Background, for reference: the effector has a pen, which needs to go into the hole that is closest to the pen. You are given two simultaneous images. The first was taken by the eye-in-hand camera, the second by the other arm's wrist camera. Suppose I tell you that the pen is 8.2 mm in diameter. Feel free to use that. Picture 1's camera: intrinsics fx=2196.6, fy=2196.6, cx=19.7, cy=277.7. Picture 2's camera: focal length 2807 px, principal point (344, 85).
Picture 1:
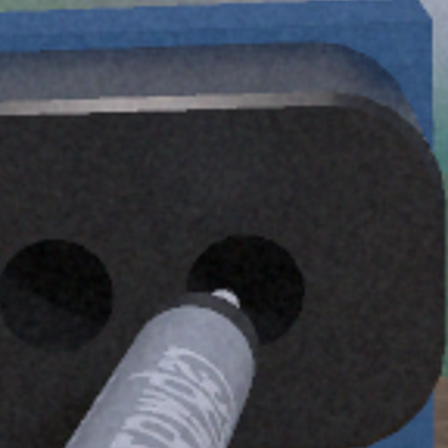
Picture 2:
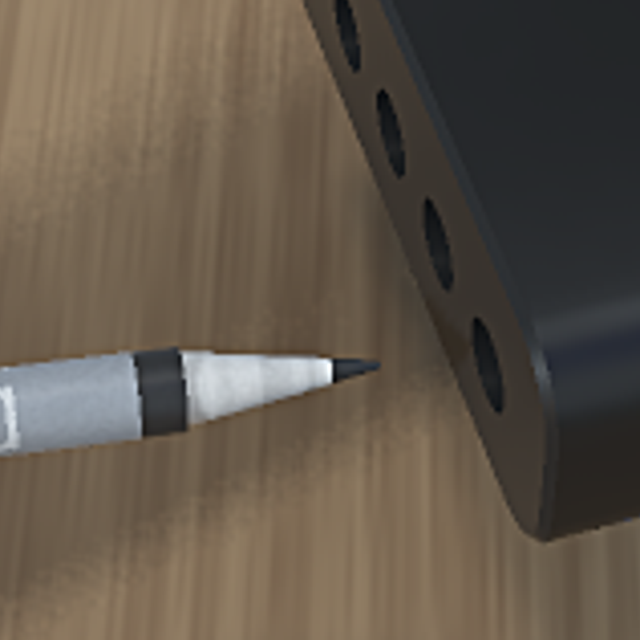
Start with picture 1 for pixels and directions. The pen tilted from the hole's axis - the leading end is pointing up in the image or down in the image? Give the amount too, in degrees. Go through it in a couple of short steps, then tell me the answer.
Leading end at (229, 293)
30 mm back along its center line: (179, 390)
If it were straight, that would be at (230, 412)
The difference has a component of 19.5 px up in the image
At about 15.01 px/mm, that's 19.5 / 15.01 = 1.3 mm
Its back end leans asin(1.3 / 30) = 2° that way, so its leading end points down in the image
=> down, 2 deg
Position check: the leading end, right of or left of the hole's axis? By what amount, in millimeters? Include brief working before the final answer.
Leading end at (229, 293), hole at (244, 291)
Gap along the axis ≈ 10.8 mm
Pushed straight in, it lands at (228, 260)
Its miss has a component of 16.9 px left
Scale that way ≈ 12.31 px/mm
Offset = 16.9 / 12.31 = 1.4 mm
=> left, 1.4 mm
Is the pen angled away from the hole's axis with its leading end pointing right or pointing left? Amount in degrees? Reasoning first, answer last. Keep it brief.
Leading end at (229, 293)
30 mm back along its center line: (179, 390)
If it were straight, that would be at (230, 412)
The difference has a component of 51.5 px left
At about 15.77 px/mm, that's 51.5 / 15.77 = 3.3 mm
Its back end leans asin(3.3 / 30) = 6° that way, so its leading end points right
=> right, 6 deg
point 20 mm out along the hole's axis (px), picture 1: (247, 360)
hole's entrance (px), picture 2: (487, 365)
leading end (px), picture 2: (379, 364)
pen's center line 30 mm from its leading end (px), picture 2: (68, 403)
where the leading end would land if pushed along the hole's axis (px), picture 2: (484, 338)
